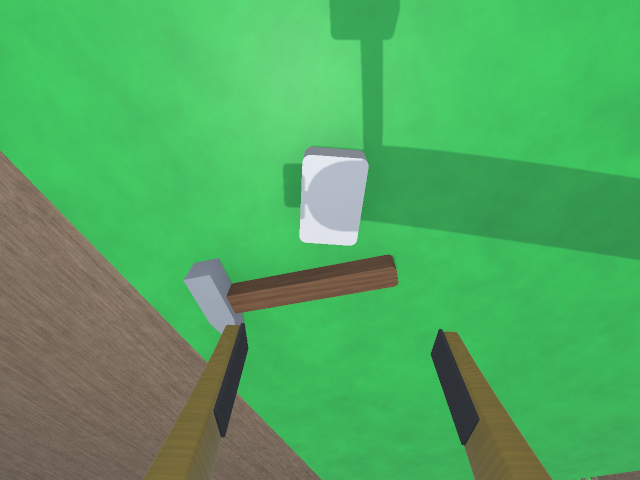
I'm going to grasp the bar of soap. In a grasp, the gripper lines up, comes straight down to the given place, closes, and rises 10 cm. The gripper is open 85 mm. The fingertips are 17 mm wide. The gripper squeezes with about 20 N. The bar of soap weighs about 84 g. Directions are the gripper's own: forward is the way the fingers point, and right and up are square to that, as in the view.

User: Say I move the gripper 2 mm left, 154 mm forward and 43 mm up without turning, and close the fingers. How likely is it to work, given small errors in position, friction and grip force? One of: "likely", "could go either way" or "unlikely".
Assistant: could go either way

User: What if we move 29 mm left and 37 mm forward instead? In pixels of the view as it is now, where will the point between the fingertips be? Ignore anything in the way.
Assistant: (285, 283)

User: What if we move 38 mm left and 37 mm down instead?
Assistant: (263, 385)

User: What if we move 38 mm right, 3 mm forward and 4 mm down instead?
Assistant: (421, 341)
